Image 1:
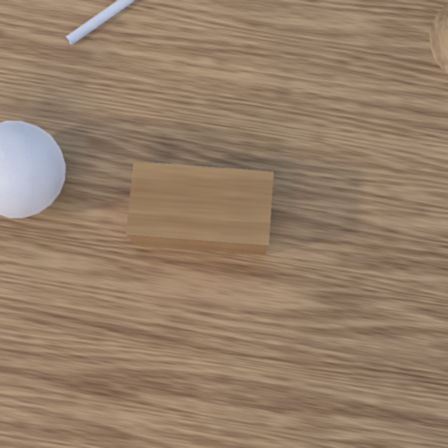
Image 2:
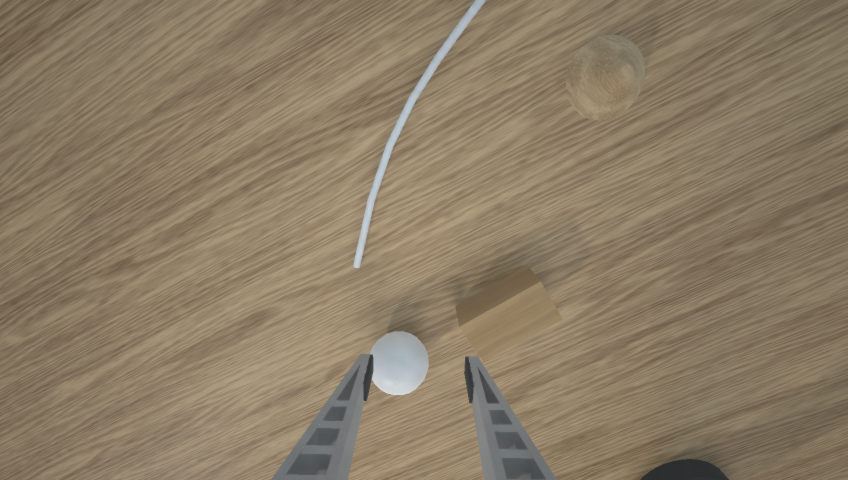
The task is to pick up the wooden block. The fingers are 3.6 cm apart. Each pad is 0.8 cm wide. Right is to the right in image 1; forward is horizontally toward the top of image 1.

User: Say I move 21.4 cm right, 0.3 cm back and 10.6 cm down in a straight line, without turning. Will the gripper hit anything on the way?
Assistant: No.
